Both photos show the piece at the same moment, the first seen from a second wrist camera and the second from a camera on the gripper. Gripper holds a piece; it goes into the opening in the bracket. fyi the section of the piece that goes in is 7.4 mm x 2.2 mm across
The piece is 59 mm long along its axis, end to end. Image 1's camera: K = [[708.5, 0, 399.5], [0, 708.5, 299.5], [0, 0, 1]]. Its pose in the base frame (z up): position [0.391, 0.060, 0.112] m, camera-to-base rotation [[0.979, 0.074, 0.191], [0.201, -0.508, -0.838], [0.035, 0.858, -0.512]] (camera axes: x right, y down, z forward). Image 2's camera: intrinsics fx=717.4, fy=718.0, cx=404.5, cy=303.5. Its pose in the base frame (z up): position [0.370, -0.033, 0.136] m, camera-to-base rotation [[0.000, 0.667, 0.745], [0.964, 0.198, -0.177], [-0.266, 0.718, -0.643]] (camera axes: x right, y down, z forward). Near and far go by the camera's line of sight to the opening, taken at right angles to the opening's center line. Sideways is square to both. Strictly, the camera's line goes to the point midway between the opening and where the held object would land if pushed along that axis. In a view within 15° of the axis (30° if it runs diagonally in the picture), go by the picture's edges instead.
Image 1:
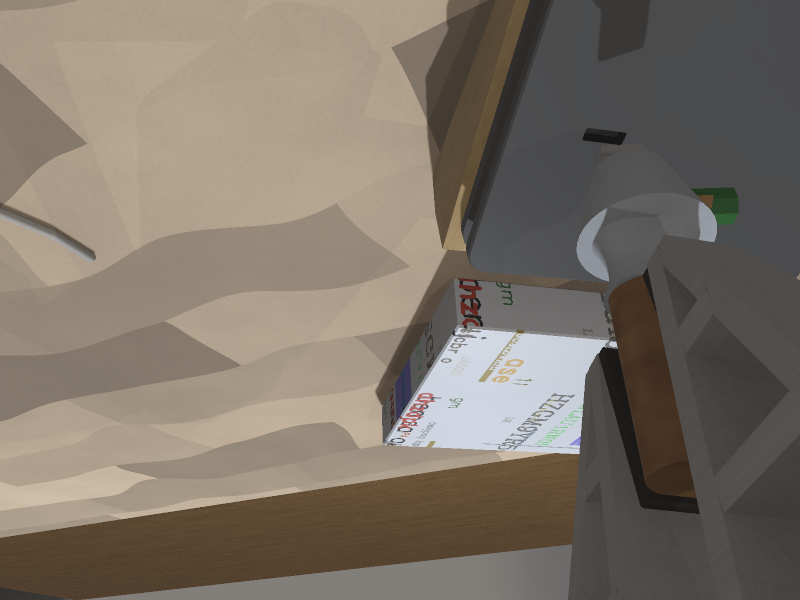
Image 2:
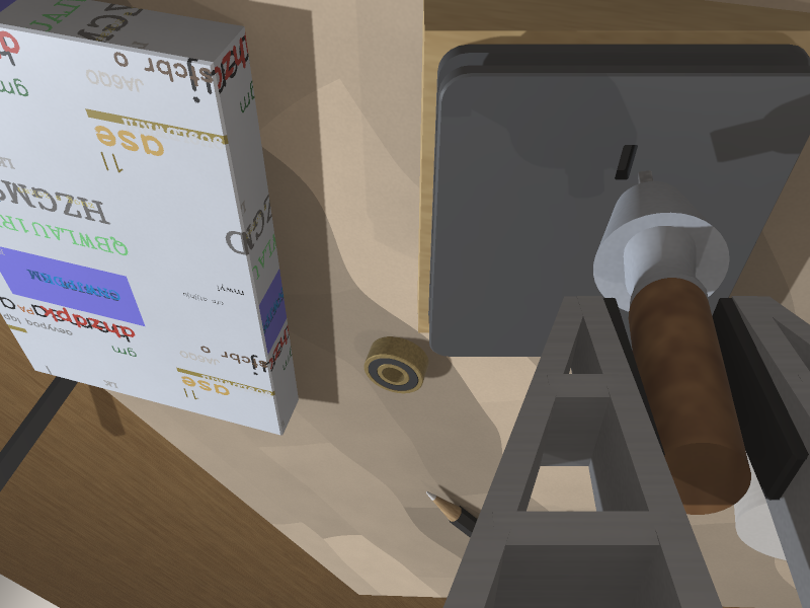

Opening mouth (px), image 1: [604, 136]
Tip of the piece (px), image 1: [621, 149]
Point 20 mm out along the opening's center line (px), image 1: [641, 203]
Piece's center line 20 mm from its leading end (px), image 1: [643, 235]
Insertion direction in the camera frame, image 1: [-0.09, -0.69, 0.72]
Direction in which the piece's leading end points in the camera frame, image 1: [0.03, -0.78, 0.63]
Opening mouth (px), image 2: [626, 162]
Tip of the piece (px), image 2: [645, 188]
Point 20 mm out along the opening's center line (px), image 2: [651, 238]
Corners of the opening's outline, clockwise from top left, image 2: [623, 144], [638, 144], [628, 179], [614, 179]
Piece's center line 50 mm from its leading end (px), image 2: [687, 416]
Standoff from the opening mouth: 7.2 mm
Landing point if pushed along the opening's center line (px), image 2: [636, 162]
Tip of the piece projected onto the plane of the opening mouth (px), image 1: [608, 127]
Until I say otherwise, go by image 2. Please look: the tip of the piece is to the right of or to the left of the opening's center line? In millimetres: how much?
Right, 1.6 mm
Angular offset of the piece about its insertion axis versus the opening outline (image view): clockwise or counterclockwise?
counterclockwise
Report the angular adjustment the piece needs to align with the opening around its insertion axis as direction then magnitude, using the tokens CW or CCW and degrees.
CW 15
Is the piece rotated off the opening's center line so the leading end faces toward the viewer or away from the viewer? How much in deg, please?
Away, 8°
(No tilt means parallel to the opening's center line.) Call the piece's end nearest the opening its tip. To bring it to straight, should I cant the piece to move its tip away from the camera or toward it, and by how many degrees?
Tip toward the camera, 8°
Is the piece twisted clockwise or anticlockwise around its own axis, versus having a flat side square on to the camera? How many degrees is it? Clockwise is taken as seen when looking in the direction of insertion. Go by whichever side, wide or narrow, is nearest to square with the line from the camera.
Clockwise, 6°
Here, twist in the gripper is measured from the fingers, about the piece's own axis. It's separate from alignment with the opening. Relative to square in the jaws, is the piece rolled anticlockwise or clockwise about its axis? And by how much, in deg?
Anticlockwise, 15°
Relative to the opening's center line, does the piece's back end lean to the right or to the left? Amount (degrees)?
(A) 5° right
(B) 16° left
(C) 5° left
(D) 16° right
C
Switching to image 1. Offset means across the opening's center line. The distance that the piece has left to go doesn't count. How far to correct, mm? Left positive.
1.3 mm
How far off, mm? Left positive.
-1.3 mm
